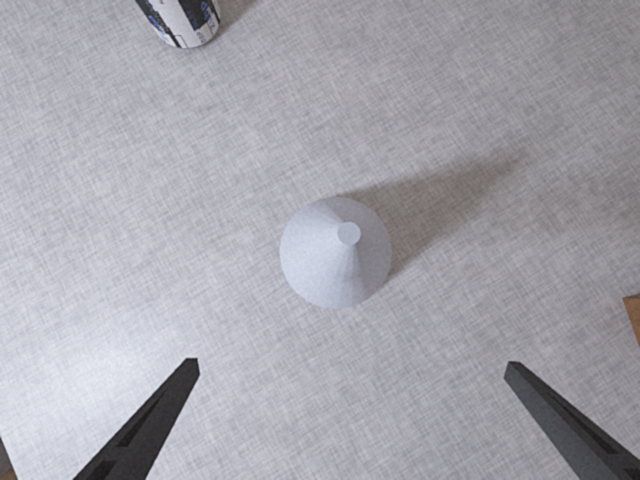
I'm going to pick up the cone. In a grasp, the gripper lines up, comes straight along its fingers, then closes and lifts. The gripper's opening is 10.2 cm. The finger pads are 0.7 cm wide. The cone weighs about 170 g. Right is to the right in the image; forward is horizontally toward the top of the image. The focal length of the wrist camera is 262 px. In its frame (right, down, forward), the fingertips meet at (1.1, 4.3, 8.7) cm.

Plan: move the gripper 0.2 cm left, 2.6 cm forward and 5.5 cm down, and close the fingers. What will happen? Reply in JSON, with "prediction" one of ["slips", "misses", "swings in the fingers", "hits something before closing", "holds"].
{"prediction": "slips"}
